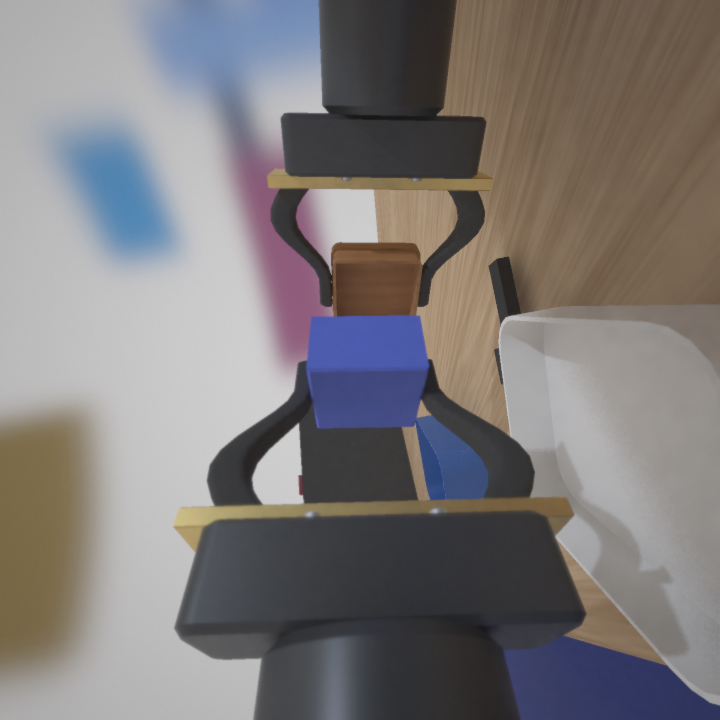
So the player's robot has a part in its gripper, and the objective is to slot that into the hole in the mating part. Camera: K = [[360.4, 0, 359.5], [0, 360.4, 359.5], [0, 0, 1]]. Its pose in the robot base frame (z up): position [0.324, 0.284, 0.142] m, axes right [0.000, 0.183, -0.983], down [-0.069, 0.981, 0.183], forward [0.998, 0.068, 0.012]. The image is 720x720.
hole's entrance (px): (376, 301)
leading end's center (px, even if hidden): (364, 349)
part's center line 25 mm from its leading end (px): (366, 395)
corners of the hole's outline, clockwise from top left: (335, 263), (419, 263), (411, 334), (337, 334)
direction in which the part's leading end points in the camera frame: [-0.02, -0.78, 0.63]
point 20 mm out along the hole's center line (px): (378, 318)
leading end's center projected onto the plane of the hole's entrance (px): (361, 292)
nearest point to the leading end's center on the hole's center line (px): (383, 358)

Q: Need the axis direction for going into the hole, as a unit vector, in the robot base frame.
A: [0.83, -0.55, -0.07]

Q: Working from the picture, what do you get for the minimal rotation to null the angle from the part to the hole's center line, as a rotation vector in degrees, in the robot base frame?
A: [-1, -3, 13]

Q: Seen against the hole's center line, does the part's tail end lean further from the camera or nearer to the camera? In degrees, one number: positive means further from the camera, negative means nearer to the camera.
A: 13

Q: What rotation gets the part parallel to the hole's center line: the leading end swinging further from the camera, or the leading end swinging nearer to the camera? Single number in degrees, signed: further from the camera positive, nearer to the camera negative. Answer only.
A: 13

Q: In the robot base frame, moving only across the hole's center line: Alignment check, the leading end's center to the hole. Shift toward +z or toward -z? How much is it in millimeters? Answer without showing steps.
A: -z, 7.8 mm

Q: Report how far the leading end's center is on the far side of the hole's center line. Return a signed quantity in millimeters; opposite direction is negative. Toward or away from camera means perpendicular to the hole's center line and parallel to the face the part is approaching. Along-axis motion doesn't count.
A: -6.4

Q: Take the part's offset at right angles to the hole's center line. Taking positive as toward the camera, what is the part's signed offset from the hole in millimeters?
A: +6.4 mm

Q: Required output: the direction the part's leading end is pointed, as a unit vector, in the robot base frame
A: [0.68, -0.72, -0.11]
